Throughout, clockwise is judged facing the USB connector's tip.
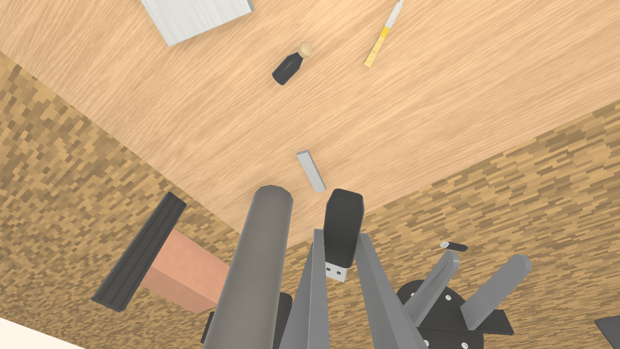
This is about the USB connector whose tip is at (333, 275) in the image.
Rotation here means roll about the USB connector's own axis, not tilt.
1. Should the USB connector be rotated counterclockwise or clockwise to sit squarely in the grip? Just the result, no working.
clockwise
